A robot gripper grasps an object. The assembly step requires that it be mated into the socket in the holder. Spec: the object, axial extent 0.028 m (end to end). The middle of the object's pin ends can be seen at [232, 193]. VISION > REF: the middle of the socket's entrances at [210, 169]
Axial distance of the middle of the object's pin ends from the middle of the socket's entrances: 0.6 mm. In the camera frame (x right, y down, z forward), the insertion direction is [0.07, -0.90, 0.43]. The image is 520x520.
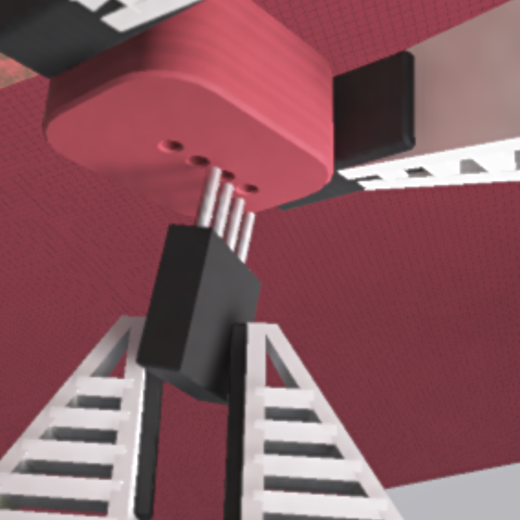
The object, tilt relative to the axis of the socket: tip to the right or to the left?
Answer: right
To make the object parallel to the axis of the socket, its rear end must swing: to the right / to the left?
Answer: right
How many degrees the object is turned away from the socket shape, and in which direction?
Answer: 23° clockwise
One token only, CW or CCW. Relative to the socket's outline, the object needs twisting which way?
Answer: CCW
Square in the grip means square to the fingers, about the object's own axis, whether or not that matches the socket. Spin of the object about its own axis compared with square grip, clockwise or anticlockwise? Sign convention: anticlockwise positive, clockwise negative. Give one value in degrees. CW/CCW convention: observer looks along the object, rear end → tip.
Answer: 19
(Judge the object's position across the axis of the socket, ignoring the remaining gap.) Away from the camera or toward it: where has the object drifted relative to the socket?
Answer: Away from it
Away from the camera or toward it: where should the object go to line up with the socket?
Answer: Toward it
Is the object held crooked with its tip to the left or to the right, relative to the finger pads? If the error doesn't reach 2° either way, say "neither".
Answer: right
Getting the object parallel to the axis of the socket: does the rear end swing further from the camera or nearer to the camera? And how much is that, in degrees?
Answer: 5° nearer
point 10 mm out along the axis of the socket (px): [206, 237]
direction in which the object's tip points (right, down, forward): [0.23, -0.92, 0.33]
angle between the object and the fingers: 11°
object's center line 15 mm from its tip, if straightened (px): [227, 294]
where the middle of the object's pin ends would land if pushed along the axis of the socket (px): [232, 189]
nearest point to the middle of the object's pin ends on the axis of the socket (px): [210, 172]
